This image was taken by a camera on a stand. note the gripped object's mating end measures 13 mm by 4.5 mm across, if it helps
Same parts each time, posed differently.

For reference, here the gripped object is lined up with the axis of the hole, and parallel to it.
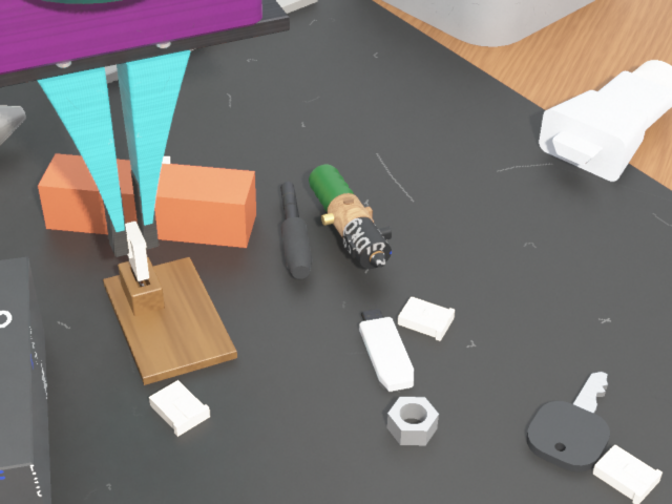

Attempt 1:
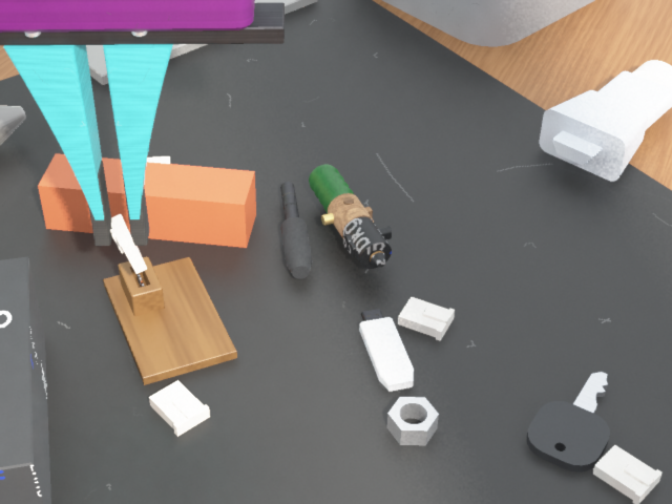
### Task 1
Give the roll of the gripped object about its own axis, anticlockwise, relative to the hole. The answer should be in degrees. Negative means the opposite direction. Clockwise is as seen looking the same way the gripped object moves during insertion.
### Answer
0
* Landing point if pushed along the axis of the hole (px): (141, 293)

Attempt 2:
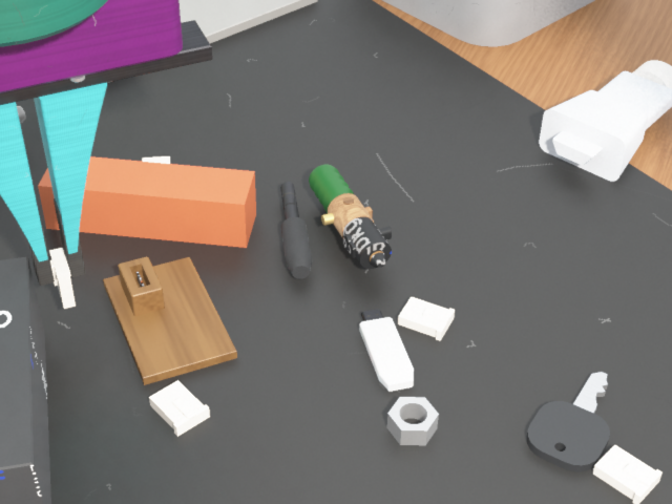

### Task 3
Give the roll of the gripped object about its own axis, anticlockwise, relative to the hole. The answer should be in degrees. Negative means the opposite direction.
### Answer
-2
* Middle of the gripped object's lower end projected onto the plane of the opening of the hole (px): (67, 300)

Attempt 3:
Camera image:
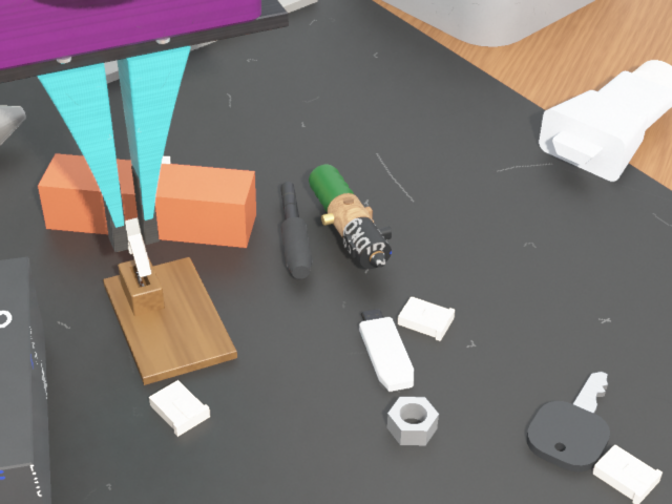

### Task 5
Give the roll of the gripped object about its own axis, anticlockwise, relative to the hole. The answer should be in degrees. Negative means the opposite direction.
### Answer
-9
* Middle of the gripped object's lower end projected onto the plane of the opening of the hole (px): (145, 274)

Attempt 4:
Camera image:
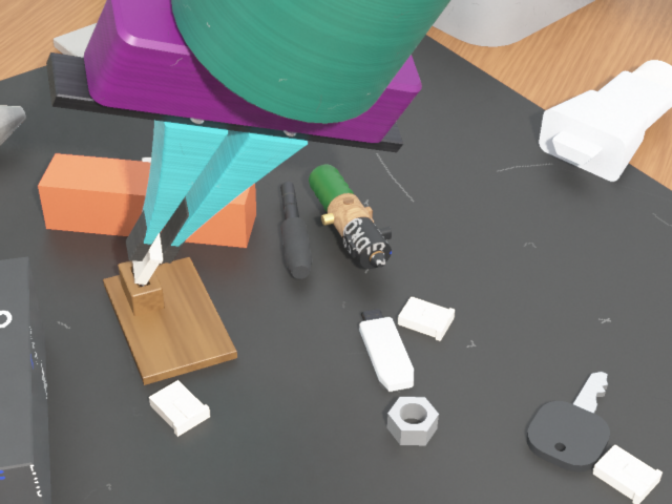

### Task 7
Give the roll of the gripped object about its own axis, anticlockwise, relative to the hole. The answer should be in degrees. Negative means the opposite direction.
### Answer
-9
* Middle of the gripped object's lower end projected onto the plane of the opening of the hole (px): (139, 275)

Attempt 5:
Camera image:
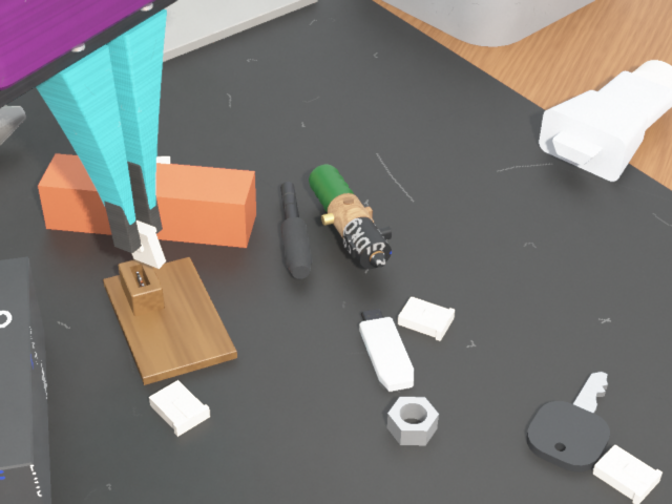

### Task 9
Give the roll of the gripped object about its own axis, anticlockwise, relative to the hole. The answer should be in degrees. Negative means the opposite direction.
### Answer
34
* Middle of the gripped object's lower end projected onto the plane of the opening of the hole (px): (152, 277)
